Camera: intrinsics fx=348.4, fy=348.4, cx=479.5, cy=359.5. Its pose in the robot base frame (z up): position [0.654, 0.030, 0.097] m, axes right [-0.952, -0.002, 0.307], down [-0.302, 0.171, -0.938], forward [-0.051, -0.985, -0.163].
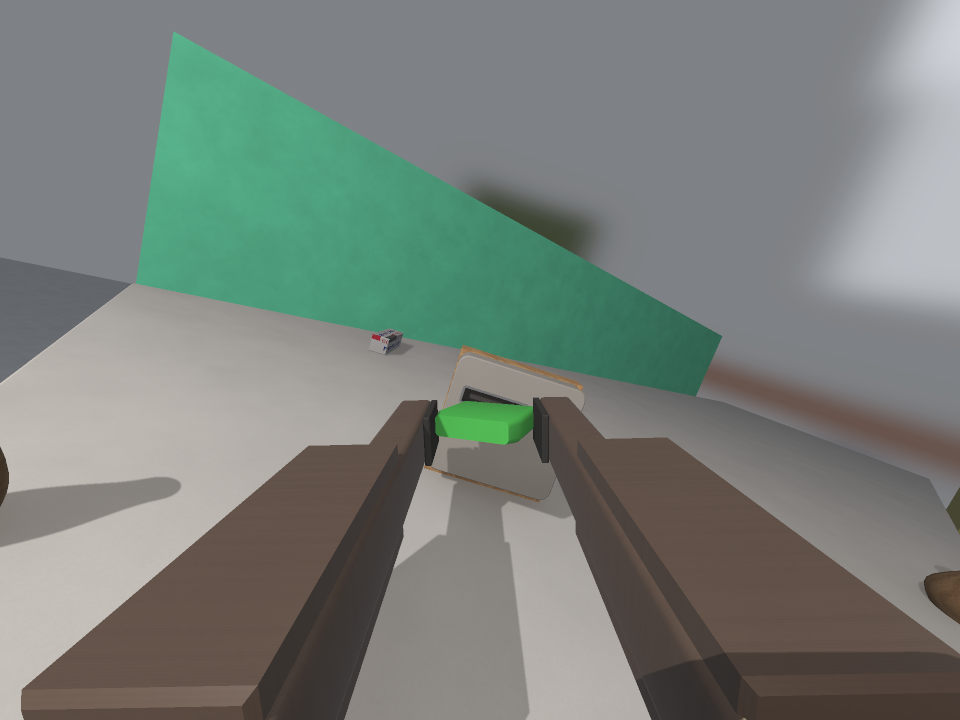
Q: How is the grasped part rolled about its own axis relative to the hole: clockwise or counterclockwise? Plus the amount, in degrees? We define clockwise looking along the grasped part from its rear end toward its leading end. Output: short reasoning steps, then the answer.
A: Across its leading end, its midline runs from (502, 418) to (503, 403)
Matched to the hole, that would run from (500, 417) to (505, 404)
So it's rolled about 19° counterclockwise
Answer: Counterclockwise, 19°

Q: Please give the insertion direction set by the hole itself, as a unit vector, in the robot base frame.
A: [0.00, -1.00, 0.00]

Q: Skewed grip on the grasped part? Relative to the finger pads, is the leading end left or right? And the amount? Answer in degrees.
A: Right, 24°

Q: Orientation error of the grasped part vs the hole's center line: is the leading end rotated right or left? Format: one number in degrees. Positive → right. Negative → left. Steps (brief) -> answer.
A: Leading end at (503, 411)
30 mm back along its center line: (475, 426)
If it were straight, that would be at (508, 436)
The difference has a component of 30.7 px left
At about 2.65 px/mm, that's 30.7 / 2.65 = 11.6 mm
Its rear end leans asin(11.6 / 30) = 23° that way, so its leading end points right
Answer: 23

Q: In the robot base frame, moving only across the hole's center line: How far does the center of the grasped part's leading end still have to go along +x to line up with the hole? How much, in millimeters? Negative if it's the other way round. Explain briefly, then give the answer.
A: Move right ≈ -3.5 mm, along [-0.89, 0.00, 0.46]
Move to the far side ≈ 0.0 mm, along [-0.46, 0.00, -0.89]
x: -3.5 × -0.89 + 0.0 × -0.46 = 3.1 mm
Answer: 3.1

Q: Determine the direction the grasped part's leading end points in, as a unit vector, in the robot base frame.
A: [-0.42, -0.91, 0.03]

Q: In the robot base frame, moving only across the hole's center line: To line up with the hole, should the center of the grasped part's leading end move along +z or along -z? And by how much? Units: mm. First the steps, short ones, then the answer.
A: Move right ≈ -3.5 mm, along [-0.89, 0.00, 0.46]
Move to the far side ≈ 0.0 mm, along [-0.46, 0.00, -0.89]
z: -3.5 × 0.46 + 0.0 × -0.89 = -1.6 mm
Answer: -z, 1.6 mm

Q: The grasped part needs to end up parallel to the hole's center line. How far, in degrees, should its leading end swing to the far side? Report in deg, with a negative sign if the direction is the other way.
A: -10

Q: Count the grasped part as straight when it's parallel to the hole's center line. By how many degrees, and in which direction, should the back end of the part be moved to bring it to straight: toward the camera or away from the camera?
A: 10°, away from the camera
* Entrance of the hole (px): (494, 403)
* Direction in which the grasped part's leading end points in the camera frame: [0.41, -0.06, 0.91]
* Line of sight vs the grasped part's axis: 24°
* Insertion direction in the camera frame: [0.00, -0.17, 0.99]
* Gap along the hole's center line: 13.2 mm
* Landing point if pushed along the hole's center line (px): (501, 402)
